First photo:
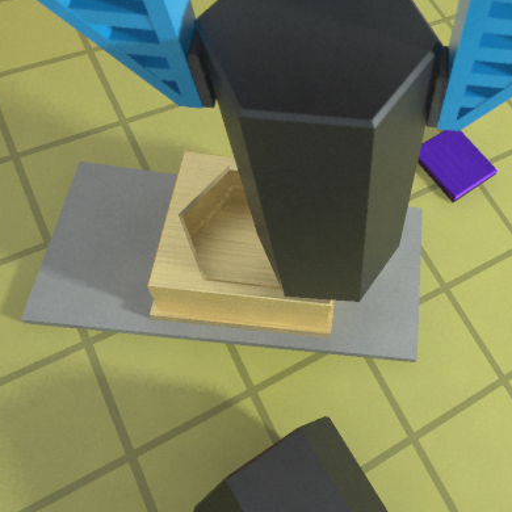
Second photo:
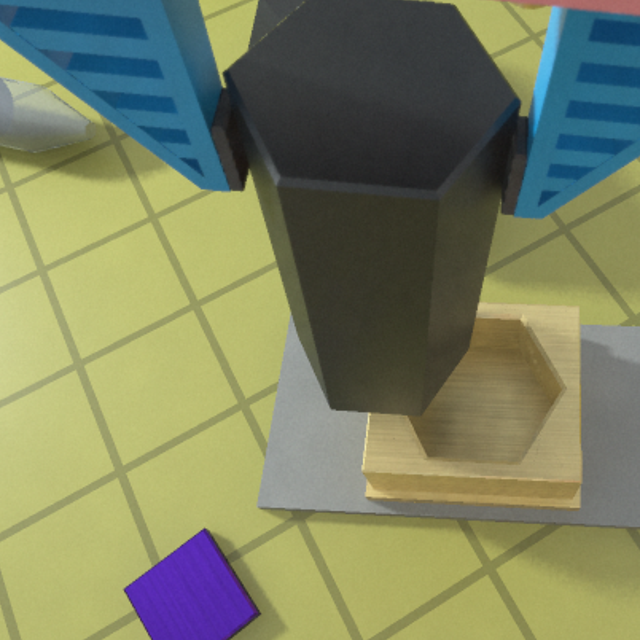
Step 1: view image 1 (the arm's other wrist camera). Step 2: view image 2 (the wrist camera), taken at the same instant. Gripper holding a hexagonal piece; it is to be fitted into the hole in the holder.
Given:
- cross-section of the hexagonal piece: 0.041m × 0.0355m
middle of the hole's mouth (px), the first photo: [254, 224]
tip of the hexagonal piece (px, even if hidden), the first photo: [328, 241]
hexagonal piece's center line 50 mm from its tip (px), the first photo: [324, 149]
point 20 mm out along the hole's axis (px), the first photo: [253, 192]
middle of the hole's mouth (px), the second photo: [476, 384]
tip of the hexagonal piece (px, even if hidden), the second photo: [383, 343]
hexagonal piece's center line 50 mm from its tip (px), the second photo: [379, 230]
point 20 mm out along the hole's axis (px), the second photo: [474, 354]
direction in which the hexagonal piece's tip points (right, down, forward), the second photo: [-0.08, 0.46, 0.88]
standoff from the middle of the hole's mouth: 0.008 m
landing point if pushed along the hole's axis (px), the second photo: [388, 356]
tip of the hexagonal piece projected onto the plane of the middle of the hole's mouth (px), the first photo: [326, 252]
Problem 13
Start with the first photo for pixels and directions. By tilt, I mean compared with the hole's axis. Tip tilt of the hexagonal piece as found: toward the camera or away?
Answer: As found, the tip is tilted 2° away from the camera.
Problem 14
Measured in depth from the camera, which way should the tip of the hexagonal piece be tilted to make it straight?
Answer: Toward the camera
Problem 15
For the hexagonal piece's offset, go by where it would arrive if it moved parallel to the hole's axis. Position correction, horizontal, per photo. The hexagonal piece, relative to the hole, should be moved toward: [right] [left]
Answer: Left
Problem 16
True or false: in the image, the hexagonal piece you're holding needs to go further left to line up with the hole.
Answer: True
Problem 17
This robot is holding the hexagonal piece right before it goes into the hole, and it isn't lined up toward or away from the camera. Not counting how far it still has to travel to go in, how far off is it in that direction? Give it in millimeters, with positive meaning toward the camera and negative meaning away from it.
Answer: +8 mm
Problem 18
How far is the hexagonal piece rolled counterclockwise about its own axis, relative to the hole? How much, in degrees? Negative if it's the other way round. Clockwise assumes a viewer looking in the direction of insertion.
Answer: 0
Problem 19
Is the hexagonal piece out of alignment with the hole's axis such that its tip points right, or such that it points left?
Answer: right
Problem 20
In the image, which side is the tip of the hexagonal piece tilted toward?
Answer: Right
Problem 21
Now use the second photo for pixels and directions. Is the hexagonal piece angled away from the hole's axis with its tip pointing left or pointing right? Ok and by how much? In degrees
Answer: left, 6 degrees
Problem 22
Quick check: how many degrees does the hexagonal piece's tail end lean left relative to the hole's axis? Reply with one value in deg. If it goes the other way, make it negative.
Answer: -6
